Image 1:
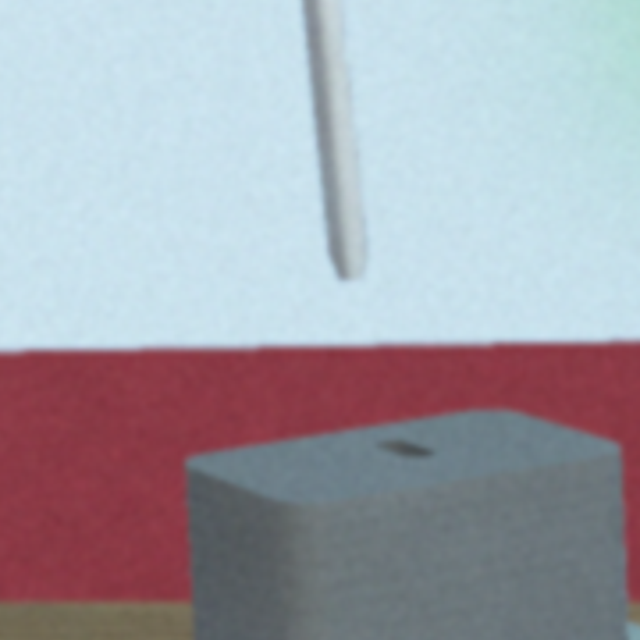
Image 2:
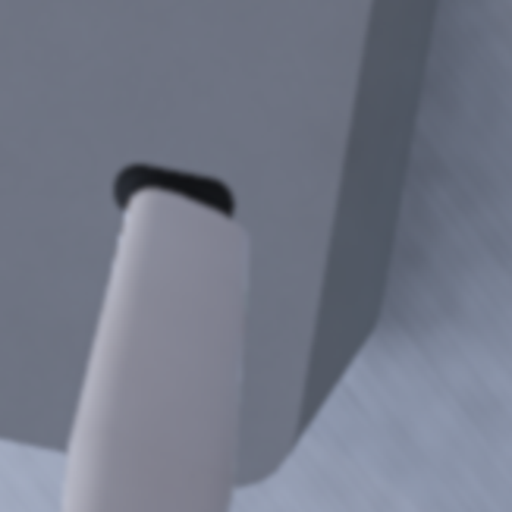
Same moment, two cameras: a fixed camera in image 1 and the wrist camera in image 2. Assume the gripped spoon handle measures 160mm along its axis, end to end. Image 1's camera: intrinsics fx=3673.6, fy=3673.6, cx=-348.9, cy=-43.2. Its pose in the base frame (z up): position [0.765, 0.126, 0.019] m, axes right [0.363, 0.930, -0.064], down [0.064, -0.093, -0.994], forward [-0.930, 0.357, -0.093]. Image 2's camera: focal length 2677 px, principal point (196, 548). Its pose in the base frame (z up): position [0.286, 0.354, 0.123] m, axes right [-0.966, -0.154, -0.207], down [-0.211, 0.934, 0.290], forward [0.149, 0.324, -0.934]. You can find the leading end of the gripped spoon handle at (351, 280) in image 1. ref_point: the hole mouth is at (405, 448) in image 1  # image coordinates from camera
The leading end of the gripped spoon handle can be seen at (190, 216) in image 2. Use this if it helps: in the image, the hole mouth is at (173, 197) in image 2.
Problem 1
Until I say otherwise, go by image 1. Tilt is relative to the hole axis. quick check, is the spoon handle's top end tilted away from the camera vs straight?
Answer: yes
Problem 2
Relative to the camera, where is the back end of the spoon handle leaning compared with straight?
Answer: Away from the camera
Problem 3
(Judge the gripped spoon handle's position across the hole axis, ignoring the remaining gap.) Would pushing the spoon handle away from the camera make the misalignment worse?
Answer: Yes
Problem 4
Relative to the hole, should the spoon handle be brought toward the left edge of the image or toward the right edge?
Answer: It should be brought toward the right edge.
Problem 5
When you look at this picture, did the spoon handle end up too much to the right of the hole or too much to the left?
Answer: left
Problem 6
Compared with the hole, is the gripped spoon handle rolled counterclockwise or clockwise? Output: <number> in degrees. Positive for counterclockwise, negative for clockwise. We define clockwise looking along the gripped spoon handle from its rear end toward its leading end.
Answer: -14
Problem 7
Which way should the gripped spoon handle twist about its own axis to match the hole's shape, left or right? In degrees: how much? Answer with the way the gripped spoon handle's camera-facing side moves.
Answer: 14° right
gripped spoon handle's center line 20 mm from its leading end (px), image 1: (336, 138)
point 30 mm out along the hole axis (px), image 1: (395, 237)
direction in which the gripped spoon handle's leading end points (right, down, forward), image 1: [0.09, 0.99, -0.09]
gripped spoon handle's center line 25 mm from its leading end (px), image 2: (177, 305)
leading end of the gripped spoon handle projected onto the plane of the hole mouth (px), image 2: (247, 169)
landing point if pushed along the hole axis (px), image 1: (358, 444)
